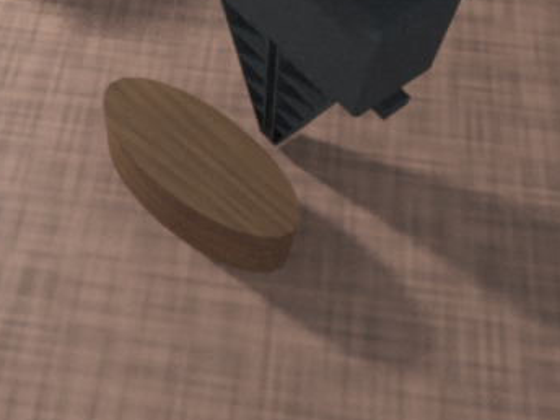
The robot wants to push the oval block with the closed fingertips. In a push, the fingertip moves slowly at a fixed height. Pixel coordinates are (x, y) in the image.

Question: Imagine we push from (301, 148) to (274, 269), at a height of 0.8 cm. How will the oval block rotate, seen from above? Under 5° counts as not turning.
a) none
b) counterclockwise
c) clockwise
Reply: c
